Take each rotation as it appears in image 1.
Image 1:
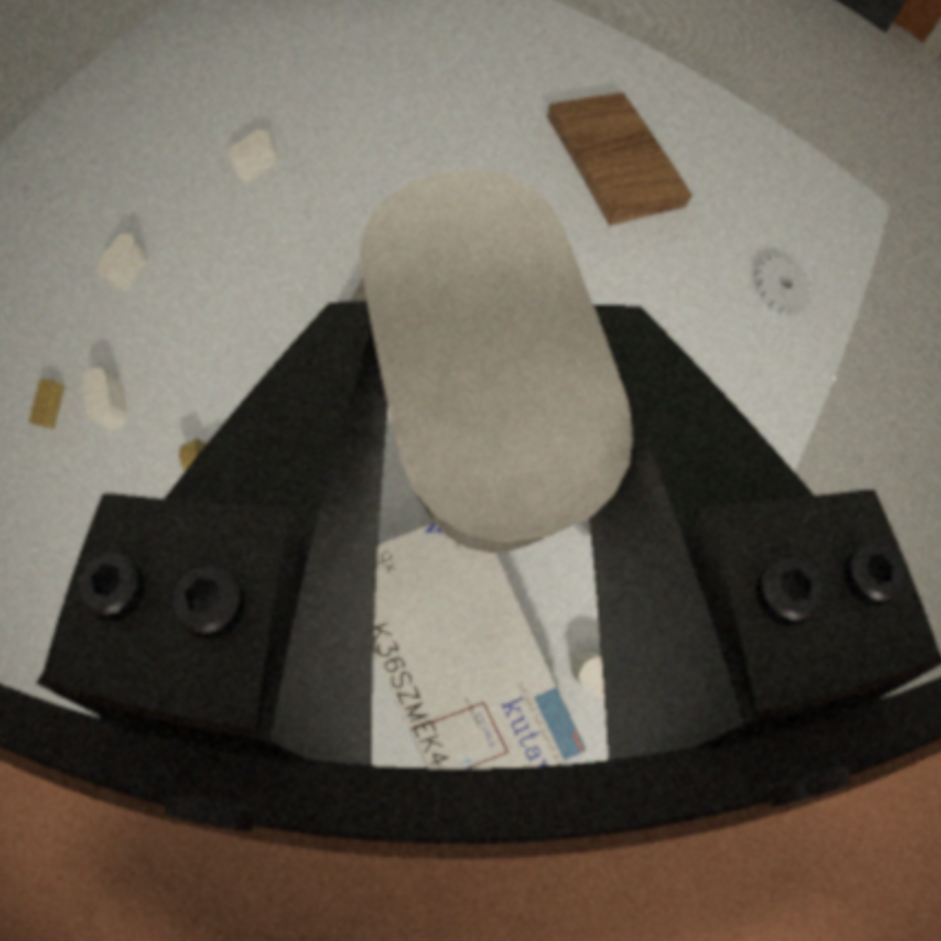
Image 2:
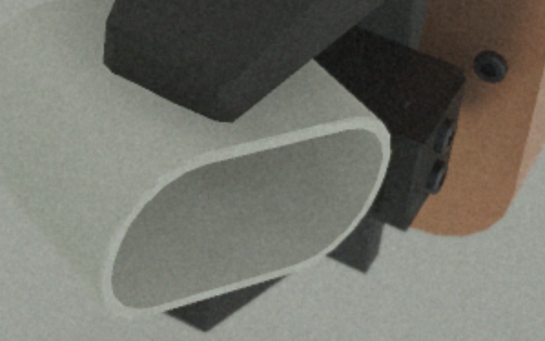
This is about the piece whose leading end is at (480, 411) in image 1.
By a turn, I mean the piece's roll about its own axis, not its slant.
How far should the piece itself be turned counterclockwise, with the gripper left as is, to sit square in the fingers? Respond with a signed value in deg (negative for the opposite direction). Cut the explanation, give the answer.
-14
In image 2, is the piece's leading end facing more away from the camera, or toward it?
Toward
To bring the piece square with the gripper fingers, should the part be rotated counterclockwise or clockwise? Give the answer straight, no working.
Clockwise
